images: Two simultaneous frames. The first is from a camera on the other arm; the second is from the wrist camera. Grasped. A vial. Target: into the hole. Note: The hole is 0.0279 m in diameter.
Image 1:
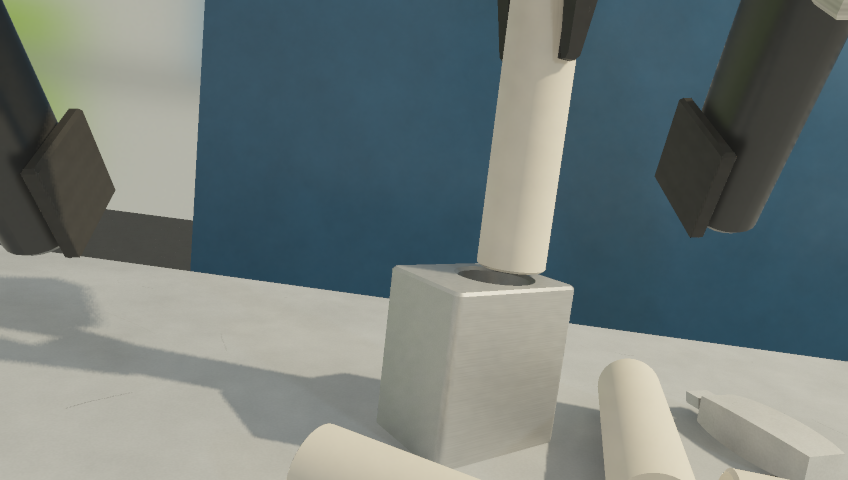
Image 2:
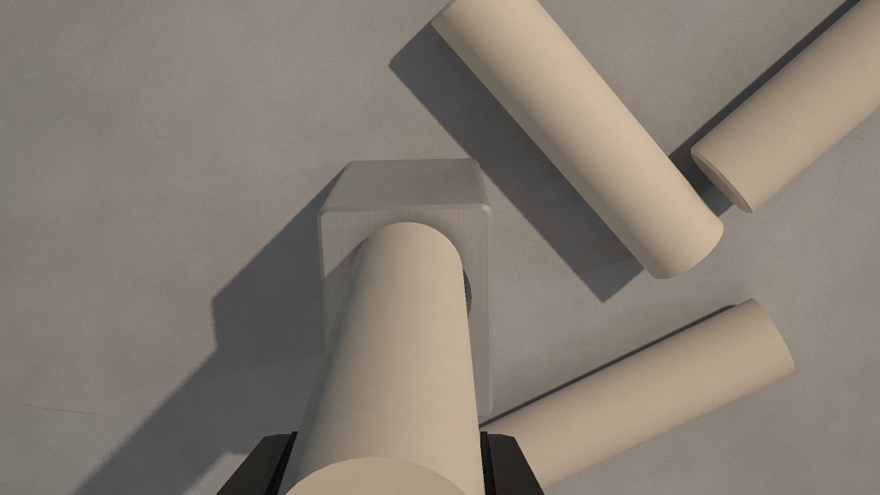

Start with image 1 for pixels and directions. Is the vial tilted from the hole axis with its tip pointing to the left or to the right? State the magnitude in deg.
0°

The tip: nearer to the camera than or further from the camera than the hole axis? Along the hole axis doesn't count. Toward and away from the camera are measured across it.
Further

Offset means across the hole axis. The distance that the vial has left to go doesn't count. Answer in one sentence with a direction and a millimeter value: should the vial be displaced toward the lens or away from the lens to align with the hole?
It should be displaced 5 mm toward the lens.

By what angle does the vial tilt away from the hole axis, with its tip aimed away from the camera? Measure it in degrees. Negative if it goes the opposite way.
0

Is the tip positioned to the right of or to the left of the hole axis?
Right

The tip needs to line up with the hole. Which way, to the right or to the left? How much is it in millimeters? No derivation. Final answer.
5 mm left
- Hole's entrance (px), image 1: (494, 275)
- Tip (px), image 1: (510, 267)
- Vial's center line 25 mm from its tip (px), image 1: (519, 201)
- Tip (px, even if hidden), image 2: (408, 274)
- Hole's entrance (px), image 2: (408, 298)
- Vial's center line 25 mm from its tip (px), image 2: (403, 313)
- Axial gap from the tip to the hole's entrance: 3 mm
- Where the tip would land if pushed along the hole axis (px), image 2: (408, 270)
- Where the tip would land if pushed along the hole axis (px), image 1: (509, 274)

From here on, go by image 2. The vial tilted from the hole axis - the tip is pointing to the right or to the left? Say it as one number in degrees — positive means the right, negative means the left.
0
